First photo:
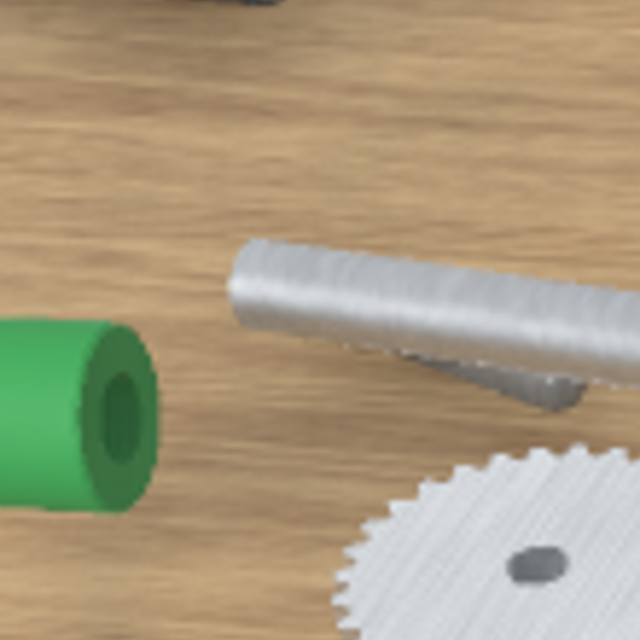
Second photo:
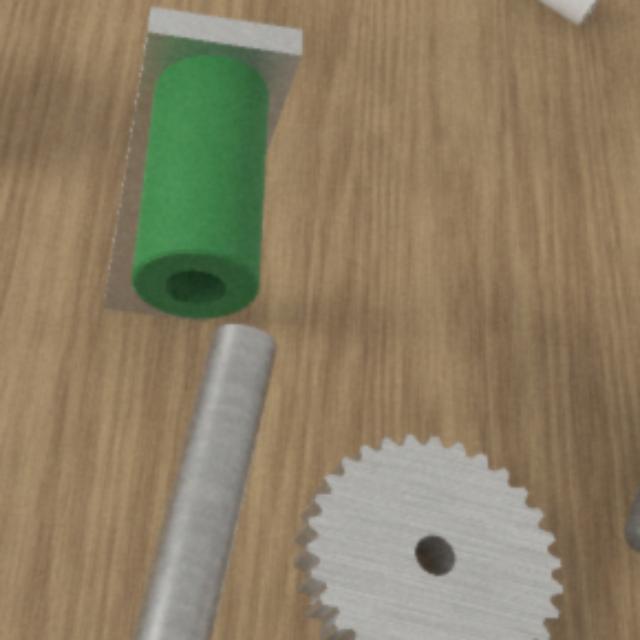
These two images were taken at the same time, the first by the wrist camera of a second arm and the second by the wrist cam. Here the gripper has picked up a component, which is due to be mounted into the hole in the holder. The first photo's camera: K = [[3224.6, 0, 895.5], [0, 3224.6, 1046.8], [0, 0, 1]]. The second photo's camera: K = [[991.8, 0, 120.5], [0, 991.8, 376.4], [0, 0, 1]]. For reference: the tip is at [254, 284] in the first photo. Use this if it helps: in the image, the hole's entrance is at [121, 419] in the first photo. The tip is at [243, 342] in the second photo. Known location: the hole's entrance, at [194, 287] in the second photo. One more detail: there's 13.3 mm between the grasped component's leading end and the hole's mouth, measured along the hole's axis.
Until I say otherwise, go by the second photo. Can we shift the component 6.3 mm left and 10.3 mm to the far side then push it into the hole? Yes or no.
No. Swing the component's back end 9 degrees right, pivoting on its tip. Then make that move, and guide it straight in.
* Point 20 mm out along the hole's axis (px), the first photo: [337, 430]
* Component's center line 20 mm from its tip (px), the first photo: [464, 315]
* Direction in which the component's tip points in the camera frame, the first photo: [-0.93, -0.20, 0.31]
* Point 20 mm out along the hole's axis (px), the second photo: [182, 429]
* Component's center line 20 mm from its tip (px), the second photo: [204, 504]
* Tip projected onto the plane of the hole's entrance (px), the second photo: [249, 245]
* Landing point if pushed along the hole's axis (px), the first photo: [109, 278]
